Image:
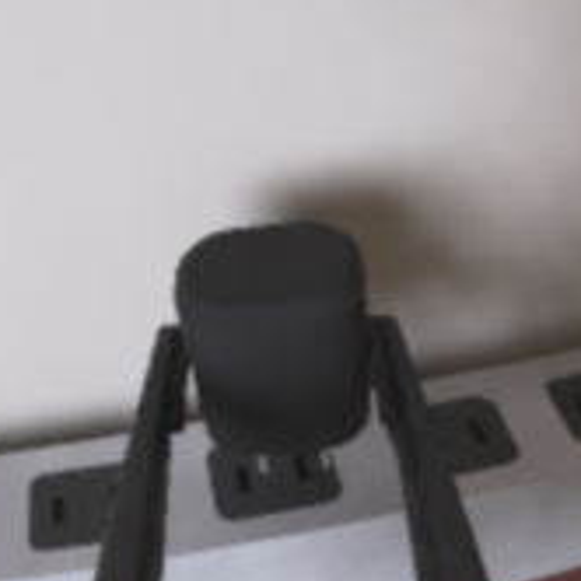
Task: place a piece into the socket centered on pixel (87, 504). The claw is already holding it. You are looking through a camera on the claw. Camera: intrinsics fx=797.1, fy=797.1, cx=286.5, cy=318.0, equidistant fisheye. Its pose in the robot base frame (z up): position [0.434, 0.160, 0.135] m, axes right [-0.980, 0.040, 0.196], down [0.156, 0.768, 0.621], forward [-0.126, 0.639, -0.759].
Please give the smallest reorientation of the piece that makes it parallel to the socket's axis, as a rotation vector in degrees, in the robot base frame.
[1, 0, -3]
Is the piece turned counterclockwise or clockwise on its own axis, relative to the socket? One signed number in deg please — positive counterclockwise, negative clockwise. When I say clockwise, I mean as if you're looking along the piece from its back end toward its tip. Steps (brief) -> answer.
Across its tip, its midline runs from [260, 462] to [329, 456]
Matched to the socket, that would run from [261, 466] to [328, 451]
So it's rolled about 9° clockwise
So: -9
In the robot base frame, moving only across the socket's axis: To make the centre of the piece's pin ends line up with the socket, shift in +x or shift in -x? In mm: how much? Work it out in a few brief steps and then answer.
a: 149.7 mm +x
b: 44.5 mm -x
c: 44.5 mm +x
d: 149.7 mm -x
Move right ≈ -44.2 mm, along [-1.00, -0.01, -0.06]
Move away from the camera ≈ 4.2 mm, along [0.06, 0.00, -1.00]
x: -44.2 × -1.0 + 4.2 × 0.06 = 44.5 mm
So: c
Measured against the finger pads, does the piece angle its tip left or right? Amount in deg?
4° right
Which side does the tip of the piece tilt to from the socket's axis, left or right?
right
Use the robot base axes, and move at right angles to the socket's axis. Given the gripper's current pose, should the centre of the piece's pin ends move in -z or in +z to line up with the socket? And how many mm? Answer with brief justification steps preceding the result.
Move right ≈ -44.2 mm, along [-1.00, -0.01, -0.06]
Move away from the camera ≈ 4.2 mm, along [0.06, 0.00, -1.00]
z: -44.2 × -0.06 + 4.2 × -1.0 = -1.5 mm
So: 1.5 mm -z
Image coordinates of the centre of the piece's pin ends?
[294, 459]
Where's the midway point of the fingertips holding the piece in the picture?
[277, 326]
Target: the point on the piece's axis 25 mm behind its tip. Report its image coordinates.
[282, 374]
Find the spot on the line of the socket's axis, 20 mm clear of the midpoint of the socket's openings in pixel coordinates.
[64, 441]
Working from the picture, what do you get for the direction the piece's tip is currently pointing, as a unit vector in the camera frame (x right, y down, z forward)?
[0.10, 0.75, 0.66]
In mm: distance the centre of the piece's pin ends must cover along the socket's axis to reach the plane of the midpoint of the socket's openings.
4.9 mm
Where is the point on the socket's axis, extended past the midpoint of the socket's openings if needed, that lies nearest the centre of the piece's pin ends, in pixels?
[82, 489]
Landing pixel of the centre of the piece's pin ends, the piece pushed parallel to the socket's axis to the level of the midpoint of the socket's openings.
[295, 474]
